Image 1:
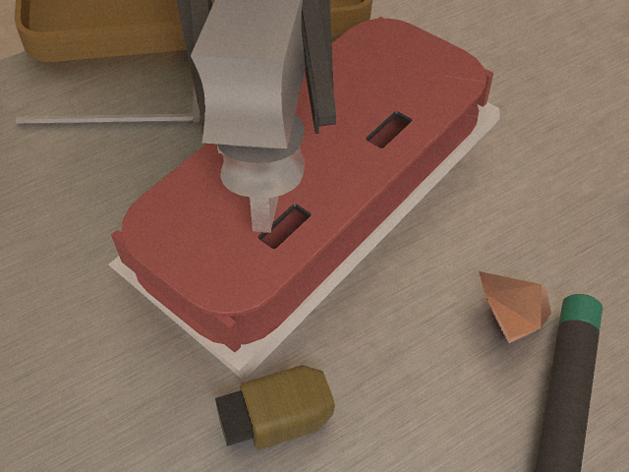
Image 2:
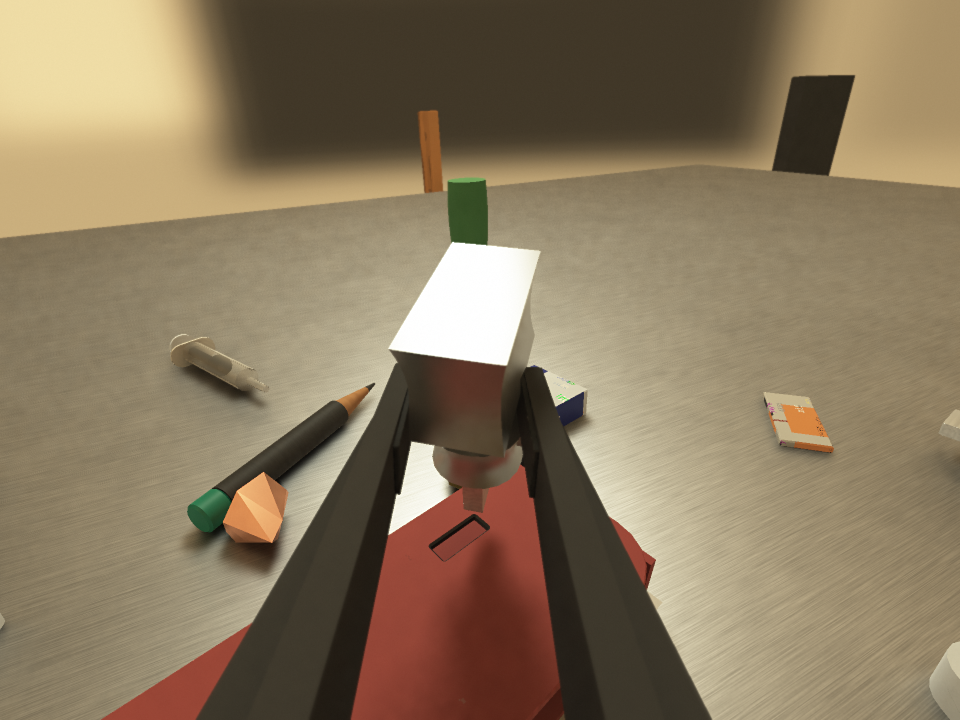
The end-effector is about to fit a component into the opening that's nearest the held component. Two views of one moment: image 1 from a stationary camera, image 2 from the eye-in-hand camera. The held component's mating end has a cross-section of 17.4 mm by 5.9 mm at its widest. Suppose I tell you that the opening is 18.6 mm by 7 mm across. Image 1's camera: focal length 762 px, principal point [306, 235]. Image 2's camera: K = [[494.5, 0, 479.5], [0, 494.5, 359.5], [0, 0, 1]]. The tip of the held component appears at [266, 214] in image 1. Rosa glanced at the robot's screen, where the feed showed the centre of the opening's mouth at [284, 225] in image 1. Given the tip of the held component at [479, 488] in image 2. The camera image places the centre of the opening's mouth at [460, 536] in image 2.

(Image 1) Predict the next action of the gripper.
Tilt the component's back end 10° towards the camera, pivoting on its tip. Twist it 34° clockwise, as seen from its back end. Shift the component 0.59 cm right and 0.61 cm away from the camera. Then guide it straight in.
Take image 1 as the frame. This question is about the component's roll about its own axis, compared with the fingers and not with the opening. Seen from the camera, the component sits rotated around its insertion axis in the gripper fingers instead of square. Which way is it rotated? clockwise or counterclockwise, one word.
clockwise
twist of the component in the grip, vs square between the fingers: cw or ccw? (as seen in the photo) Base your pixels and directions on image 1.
cw
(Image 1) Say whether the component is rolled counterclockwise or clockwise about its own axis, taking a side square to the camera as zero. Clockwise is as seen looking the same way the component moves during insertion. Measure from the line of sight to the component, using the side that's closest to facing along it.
clockwise
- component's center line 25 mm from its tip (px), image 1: [262, 153]
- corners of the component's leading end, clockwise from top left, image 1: [261, 197], [278, 198], [270, 232], [253, 231]
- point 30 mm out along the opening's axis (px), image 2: [459, 464]
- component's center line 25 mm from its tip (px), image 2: [478, 434]
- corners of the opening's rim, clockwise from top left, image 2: [429, 545], [474, 514], [489, 527], [444, 560]
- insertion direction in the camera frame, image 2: [-0.02, 0.86, 0.50]
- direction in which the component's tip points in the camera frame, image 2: [0.02, 0.77, 0.64]
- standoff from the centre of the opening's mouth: 1.48 cm
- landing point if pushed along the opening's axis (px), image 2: [479, 521]
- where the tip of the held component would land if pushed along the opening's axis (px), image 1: [268, 241]
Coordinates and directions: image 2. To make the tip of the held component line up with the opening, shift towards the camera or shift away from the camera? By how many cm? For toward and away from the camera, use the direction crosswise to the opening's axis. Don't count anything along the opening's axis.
towards, 0.59 cm
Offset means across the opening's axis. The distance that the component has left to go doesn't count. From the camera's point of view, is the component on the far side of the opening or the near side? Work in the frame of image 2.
The far side
